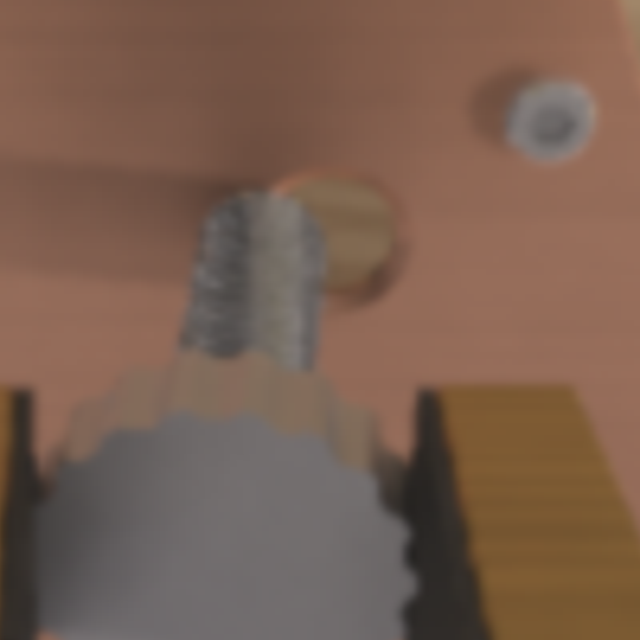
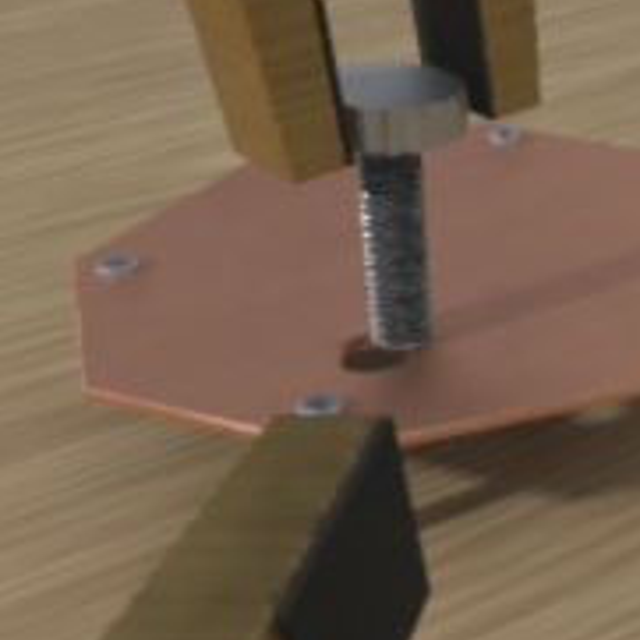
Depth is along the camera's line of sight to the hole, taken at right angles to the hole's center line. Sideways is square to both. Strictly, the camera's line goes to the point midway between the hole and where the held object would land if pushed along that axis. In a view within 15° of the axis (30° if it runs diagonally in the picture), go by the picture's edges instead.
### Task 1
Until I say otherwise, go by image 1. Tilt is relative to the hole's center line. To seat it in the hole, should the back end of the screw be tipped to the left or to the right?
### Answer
right
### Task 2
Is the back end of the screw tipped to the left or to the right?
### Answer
left
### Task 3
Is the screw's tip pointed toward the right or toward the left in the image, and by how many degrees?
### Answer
Toward the right, 6°
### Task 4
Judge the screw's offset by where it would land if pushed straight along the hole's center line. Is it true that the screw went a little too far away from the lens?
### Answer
No
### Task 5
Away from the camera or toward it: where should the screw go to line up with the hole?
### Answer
Away from it
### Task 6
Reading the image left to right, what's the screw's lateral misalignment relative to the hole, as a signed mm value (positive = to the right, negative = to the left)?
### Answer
-4.0 mm
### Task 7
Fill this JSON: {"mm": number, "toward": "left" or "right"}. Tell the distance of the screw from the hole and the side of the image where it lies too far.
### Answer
{"mm": 4.0, "toward": "left"}
